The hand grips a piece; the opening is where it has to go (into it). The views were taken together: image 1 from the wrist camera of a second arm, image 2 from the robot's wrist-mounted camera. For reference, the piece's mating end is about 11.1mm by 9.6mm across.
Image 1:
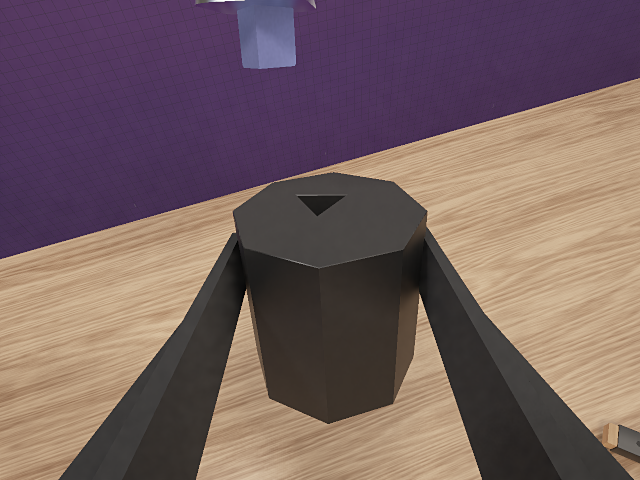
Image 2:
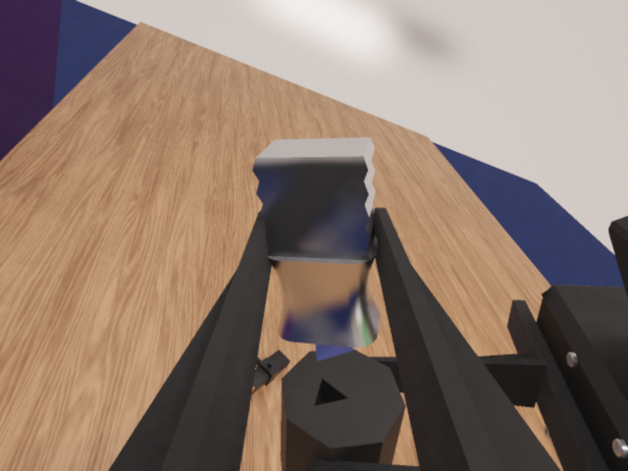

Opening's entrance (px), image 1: (320, 201)
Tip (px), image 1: (266, 67)
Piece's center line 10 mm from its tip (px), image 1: (261, 10)
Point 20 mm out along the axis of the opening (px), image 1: (315, 115)
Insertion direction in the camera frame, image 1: [0.05, 0.85, 0.53]
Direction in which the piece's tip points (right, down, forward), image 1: [0.04, 0.91, 0.41]
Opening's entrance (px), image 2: (328, 393)
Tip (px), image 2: (331, 349)
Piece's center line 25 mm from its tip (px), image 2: (325, 277)
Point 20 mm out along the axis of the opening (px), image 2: (332, 351)
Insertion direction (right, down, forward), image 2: [-0.05, 0.87, 0.49]
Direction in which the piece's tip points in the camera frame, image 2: [0.08, 0.88, 0.46]
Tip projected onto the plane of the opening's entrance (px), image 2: (325, 416)
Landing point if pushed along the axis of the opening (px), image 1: (280, 203)
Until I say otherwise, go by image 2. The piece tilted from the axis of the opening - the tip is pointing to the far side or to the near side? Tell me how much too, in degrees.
1° to the near side
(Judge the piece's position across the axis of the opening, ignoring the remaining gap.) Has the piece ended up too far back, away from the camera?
No
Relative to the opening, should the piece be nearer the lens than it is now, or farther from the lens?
Farther
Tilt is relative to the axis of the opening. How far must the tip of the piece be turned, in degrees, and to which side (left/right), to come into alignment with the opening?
8 degrees, left
